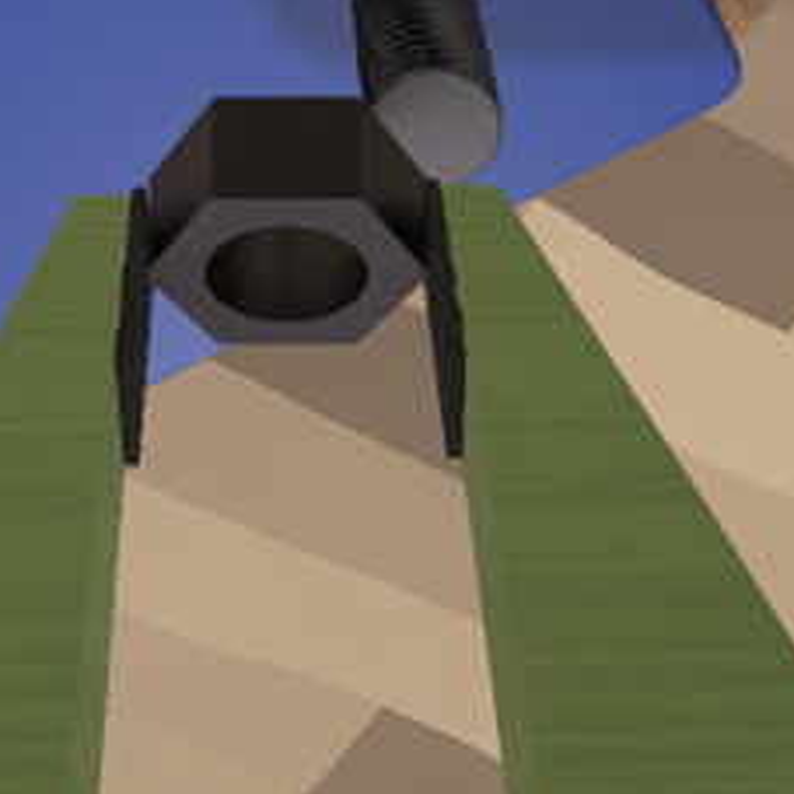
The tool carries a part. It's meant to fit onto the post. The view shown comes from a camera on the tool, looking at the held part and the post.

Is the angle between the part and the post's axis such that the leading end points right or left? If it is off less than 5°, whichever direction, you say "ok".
ok

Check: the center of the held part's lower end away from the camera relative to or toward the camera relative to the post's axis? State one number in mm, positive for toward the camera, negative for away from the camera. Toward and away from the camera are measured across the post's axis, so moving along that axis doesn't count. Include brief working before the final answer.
Leading end at x=287, y=173, post at x=434, y=131
Gap along the axis ≈ 8.0 mm
Pushed straight on, it lands at x=285, y=124
Its miss has a component of 21.4 px toward the camera
Scale that way ≈ 10.46 px/mm
Offset = 21.4 / 10.46 = 2.0 mm
Final answer: 2.0

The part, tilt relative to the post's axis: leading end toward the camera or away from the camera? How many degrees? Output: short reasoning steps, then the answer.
Leading end at x=287, y=173
10 mm back along its center line: x=286, y=273
If it were straight, that would be at x=289, y=239
The difference has a component of 38.9 px away from the camera
At about 10.98 px/mm, that's 38.9 / 10.98 = 3.5 mm
Its back end leans asin(3.5 / 10) = 20° that way, so its leading end points toward the camera
Final answer: Toward, 20°

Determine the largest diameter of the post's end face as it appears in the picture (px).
138 px

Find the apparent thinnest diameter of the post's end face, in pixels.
119 px

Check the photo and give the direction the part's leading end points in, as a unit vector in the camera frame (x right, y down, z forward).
[0.03, -0.82, 0.58]

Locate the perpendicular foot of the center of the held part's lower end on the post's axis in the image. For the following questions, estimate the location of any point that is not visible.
x=441, y=180
